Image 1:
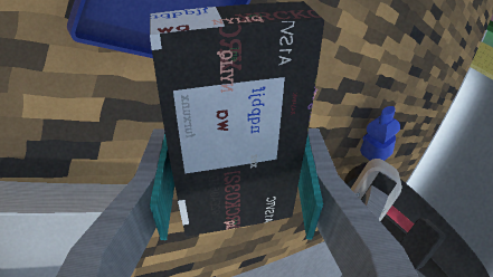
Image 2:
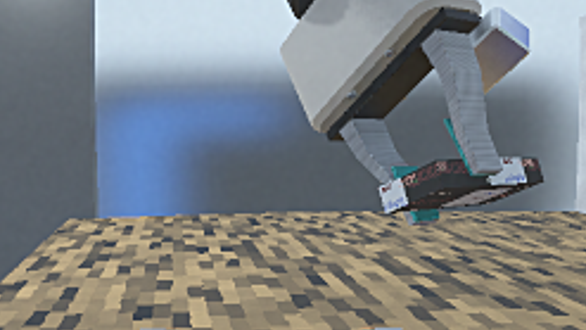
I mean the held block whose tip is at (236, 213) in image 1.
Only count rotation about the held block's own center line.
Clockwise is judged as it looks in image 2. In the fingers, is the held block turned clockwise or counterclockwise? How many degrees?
12.1 deg clockwise
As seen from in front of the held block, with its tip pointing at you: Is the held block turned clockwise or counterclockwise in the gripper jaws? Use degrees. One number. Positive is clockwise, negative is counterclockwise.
12.1
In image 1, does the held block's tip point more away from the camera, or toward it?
Away
